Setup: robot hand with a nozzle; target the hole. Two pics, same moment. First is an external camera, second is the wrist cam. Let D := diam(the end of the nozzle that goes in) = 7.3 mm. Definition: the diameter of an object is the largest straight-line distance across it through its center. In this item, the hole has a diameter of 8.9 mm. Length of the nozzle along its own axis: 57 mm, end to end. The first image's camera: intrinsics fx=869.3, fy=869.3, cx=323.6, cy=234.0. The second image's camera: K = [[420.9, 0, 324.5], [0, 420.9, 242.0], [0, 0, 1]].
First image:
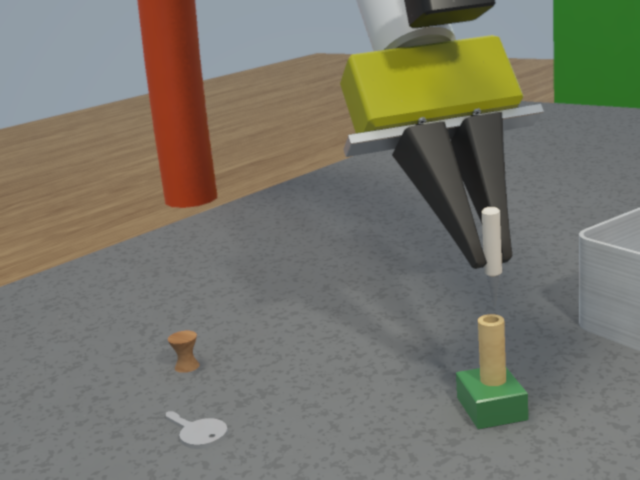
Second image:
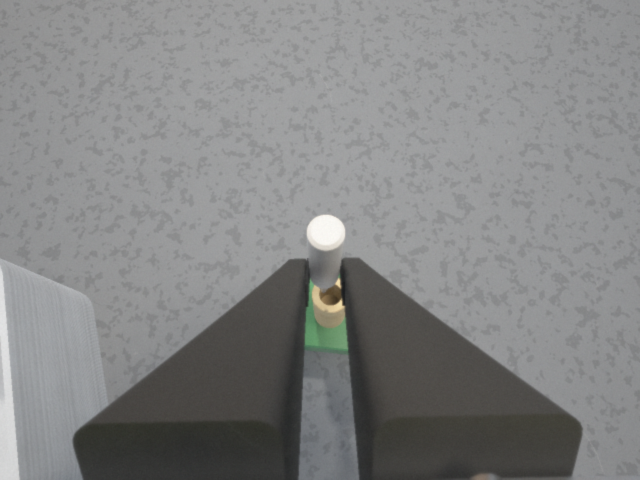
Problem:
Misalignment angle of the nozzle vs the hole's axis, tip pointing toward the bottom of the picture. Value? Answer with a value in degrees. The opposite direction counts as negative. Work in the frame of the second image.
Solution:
1

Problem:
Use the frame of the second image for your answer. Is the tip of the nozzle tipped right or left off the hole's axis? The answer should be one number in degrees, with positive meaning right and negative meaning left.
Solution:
-1

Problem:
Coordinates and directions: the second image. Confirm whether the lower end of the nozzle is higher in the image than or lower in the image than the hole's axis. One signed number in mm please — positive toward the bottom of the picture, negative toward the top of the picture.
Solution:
0.5

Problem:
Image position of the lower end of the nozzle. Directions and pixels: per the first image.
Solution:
(494, 305)

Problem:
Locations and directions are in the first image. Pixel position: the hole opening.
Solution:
(490, 319)

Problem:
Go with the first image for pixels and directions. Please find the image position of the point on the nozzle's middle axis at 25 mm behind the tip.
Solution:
(492, 264)

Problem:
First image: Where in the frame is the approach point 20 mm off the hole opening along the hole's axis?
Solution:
(489, 286)

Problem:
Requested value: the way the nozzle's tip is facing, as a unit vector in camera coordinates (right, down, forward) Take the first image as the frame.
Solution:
[0.11, 0.93, 0.35]

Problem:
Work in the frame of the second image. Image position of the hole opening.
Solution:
(330, 294)

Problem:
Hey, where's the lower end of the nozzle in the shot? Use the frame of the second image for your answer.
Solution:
(323, 290)

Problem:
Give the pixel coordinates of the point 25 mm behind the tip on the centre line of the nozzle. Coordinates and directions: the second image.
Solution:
(324, 270)

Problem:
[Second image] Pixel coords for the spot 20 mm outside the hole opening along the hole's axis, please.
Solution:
(331, 280)

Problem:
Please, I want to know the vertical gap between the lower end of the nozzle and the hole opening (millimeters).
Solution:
7.6

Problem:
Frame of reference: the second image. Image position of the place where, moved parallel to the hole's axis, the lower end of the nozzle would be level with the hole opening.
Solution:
(323, 295)

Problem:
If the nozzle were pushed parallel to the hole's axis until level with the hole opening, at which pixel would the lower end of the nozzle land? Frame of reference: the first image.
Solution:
(495, 318)
